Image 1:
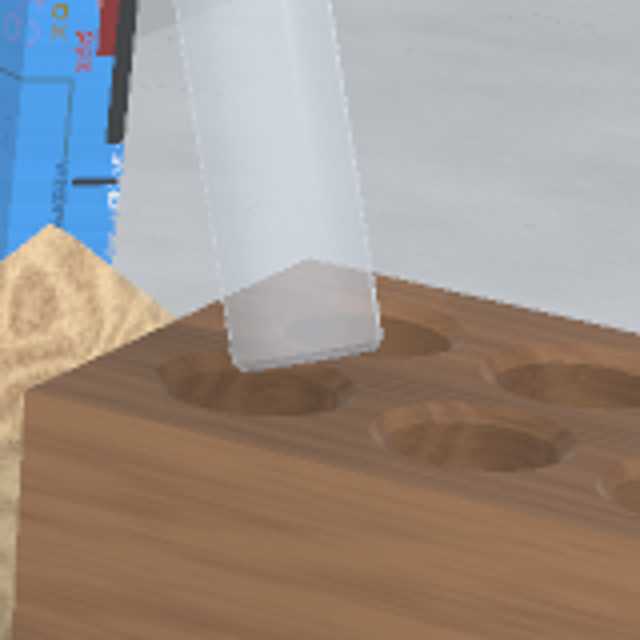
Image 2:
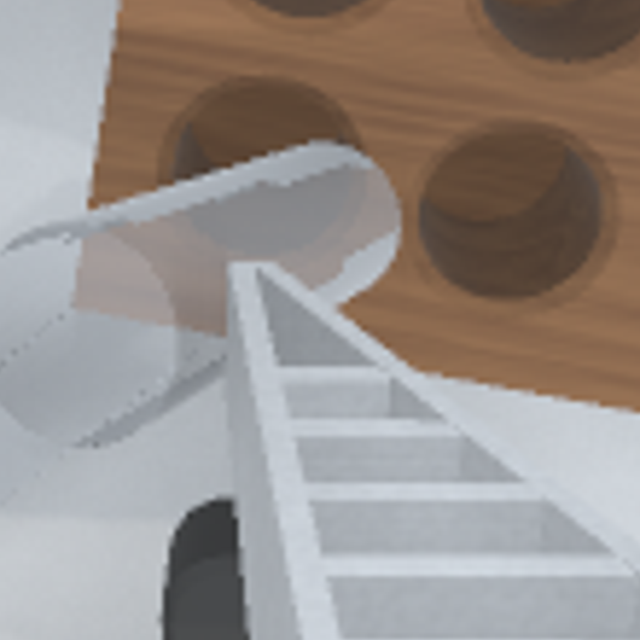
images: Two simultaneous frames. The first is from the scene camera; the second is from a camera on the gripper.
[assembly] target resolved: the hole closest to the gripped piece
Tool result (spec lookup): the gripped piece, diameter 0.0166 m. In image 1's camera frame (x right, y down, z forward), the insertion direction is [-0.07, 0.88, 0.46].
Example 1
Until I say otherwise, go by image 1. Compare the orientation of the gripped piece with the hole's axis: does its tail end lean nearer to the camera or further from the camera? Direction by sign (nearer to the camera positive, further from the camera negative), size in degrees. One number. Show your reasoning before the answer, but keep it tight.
If it were straight, the gripped piece would be seen about 72° from end-on
It's seen about 88° from end-on
Its tail end leans 88 - 72 = 16° further from the camera, so its tip points nearer to the camera
Answer: -16
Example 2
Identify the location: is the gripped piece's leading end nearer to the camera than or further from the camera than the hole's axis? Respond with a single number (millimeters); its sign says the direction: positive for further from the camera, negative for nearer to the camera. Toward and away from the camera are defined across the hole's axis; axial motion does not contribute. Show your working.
Image 1: tip at [309, 359], hole at [255, 383]
Image 2: tip at [325, 220], hole at [261, 176]
Let g be the gap along the axis, d the offset away from image 1's camera, and s the offset to the right in image 1
s ≈ 5.7 mm
In image 1 it looks 3.0 mm out along the axis: 0.95 g + 0.31 d = 3.0
In image 2 it looks 4.1 mm out along the axis: 0.31 g - 0.89 d - 0.34 s = 4.1
Solving: g = 4.8 mm, d = -5.1 mm
Answer: -5.1
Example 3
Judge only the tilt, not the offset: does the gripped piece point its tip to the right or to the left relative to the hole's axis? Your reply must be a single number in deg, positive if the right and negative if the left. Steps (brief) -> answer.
Tip at [309, 359]
30 mm back along its center line: [265, 82]
If it were straight, that would be at [330, 88]
The difference has a component of 66.1 px to the left
At about 9.3 px/mm, that's 66.1 / 9.3 = 7.1 mm
Its tail end leans asin(7.1 / 30) = 14° that way, so its tip points to the right
Answer: 14
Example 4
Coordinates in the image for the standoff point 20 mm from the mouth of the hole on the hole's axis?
[268, 206]
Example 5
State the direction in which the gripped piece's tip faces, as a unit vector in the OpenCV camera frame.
[0.16, 0.97, 0.20]
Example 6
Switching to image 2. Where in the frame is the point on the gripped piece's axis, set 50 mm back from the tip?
[142, 304]
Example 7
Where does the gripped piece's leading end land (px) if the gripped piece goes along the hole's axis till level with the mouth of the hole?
[325, 205]
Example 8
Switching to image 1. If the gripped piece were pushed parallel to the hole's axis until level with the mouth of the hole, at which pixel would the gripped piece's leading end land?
[305, 401]
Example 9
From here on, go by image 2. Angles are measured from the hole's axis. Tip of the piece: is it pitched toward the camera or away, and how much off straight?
Away, 11°
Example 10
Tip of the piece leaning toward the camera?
No
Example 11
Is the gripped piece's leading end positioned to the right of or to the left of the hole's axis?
right
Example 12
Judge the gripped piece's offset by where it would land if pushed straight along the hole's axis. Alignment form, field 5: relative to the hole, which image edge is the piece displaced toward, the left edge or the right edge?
Right edge
